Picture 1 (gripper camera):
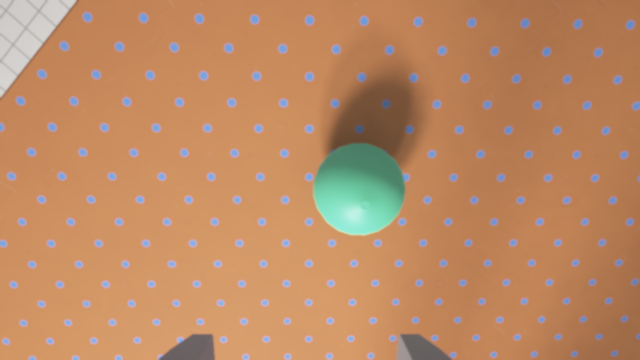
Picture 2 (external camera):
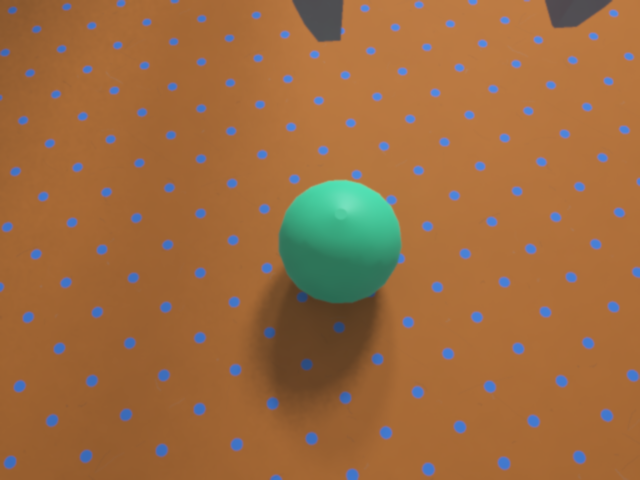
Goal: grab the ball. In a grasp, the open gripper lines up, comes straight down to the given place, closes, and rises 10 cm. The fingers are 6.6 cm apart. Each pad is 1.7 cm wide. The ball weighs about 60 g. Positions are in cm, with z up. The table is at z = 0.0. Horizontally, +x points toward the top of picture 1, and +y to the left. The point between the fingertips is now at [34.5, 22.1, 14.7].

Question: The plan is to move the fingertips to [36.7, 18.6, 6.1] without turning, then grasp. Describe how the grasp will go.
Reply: The fingers miss it, and close on air.

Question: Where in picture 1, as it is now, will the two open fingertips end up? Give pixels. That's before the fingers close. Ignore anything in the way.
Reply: [309, 206] and [427, 207]

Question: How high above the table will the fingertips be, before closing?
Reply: 6.1 cm

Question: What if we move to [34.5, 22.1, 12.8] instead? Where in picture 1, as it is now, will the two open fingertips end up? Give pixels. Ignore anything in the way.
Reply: [225, 319] and [386, 319]

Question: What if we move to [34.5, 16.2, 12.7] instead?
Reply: [367, 313] and [525, 313]

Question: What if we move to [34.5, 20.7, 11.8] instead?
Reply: [262, 303] and [414, 303]

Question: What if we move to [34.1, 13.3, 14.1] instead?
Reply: [449, 345] and [617, 345]

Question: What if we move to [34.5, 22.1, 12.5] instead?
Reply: [227, 314] and [385, 314]
